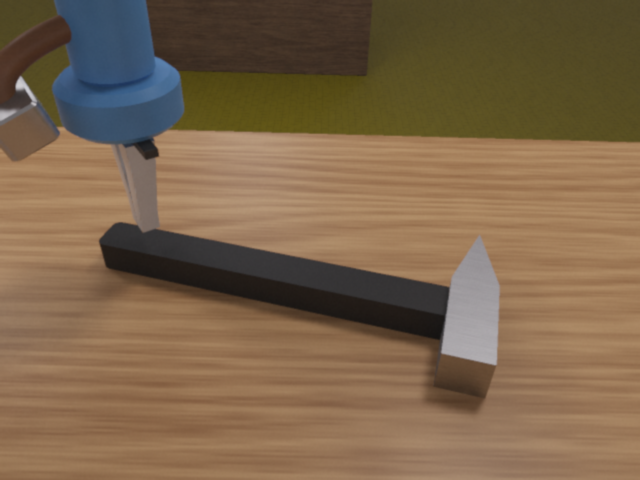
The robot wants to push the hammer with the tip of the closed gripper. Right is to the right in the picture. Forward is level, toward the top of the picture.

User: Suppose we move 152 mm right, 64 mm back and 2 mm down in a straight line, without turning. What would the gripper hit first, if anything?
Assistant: Nothing
